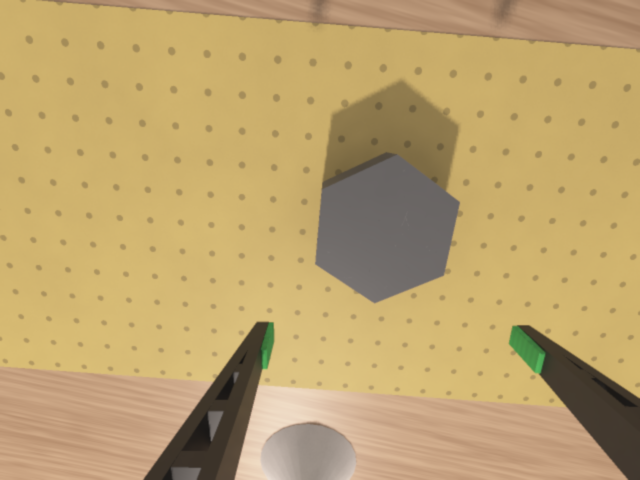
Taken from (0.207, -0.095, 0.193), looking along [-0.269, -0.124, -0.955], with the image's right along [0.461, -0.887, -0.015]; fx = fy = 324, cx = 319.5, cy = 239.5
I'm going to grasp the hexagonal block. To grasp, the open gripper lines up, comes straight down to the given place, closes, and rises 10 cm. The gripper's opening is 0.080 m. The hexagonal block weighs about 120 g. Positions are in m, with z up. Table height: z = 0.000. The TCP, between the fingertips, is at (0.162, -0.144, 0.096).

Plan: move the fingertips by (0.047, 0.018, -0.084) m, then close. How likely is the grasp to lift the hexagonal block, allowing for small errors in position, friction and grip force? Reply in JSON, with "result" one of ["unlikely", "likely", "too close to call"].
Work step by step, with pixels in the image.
Open fingertips: (305, 163) and (452, 164)
Their height above the table: 0.012 m
Way in: clear.
The fingers overlap it by 0.018 m from their tips.
They meet a corner or a slope.
That's too steep for friction to hold.
Answer: {"result": "unlikely"}
